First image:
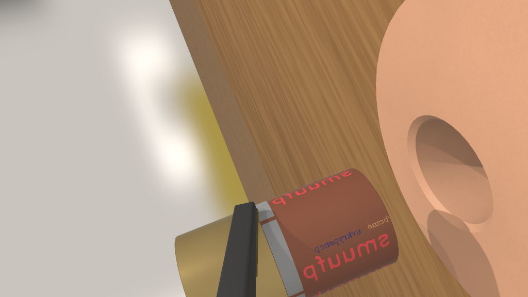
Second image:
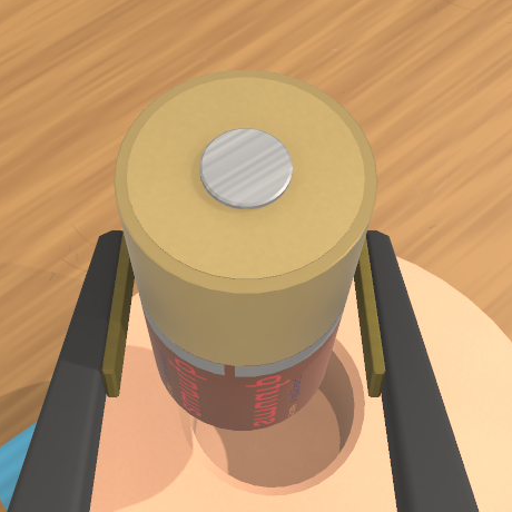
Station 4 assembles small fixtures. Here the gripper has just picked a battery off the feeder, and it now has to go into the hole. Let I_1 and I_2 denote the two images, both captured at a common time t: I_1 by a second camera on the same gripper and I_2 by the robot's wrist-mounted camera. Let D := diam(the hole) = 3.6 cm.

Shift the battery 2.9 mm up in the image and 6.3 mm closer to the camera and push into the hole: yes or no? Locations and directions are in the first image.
Yes. It's already straight, so go ahead.

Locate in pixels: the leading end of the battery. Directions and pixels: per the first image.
(370, 214)

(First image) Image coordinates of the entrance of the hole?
(444, 173)

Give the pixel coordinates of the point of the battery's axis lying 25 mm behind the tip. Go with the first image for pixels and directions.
(300, 243)

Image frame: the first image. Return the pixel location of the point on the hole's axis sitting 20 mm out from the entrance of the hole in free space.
(388, 196)

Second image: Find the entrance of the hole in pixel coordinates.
(271, 398)

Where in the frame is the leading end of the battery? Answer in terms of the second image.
(242, 343)

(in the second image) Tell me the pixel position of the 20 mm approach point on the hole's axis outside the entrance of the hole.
(275, 367)

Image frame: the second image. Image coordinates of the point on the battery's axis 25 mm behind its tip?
(243, 289)

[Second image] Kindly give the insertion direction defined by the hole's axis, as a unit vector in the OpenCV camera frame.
[-0.01, 0.51, 0.86]

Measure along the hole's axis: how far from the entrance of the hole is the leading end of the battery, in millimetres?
25.9 mm

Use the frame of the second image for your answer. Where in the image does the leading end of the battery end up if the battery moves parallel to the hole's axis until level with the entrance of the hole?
(242, 386)

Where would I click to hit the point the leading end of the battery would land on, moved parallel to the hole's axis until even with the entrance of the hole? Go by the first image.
(439, 185)

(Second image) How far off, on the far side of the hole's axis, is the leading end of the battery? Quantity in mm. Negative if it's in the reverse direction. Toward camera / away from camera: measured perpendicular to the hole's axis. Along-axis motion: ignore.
+2.3

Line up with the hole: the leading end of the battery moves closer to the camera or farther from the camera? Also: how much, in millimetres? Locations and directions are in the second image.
2.3 mm closer
